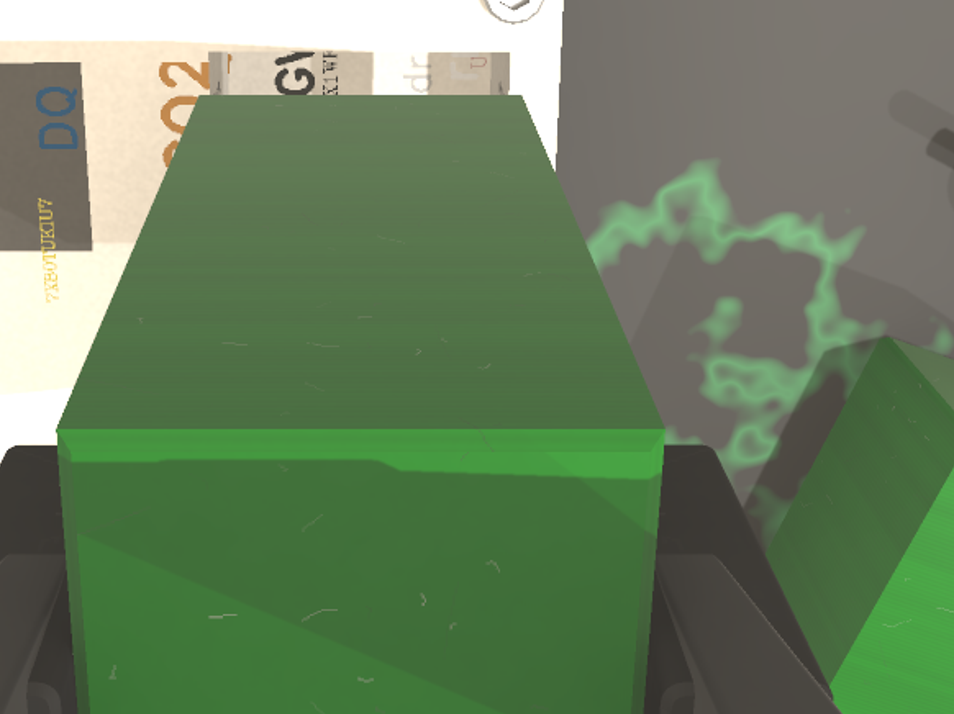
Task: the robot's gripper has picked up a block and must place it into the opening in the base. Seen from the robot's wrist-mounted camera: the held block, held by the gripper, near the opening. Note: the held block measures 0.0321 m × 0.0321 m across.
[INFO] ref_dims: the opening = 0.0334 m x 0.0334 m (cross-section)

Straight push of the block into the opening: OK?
Yes. It's lined up and straight, so guide it straight in.

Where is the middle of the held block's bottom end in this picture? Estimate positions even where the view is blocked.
(360, 242)

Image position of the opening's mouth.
(359, 194)

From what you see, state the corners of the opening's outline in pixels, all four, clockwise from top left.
(208, 51), (510, 51), (501, 329), (218, 329)

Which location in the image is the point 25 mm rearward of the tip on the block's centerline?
(360, 341)

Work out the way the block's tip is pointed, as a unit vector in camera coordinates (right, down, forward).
[0.00, -0.33, 0.94]

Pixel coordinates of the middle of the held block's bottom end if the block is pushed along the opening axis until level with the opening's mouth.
(360, 196)

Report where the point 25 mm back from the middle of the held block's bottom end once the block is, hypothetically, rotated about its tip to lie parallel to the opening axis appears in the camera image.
(360, 340)

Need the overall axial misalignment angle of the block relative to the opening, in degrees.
0
